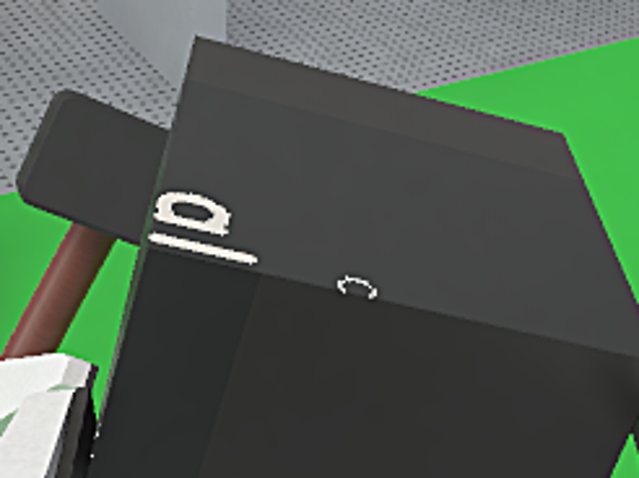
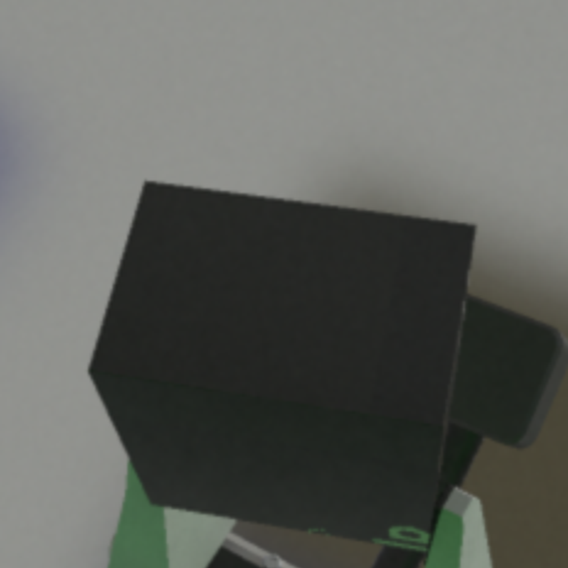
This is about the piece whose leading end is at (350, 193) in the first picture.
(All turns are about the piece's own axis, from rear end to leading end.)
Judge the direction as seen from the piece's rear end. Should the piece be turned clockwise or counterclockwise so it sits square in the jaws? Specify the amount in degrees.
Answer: counterclockwise, 19 degrees

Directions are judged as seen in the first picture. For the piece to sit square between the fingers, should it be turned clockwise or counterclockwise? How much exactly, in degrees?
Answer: counterclockwise, 19 degrees
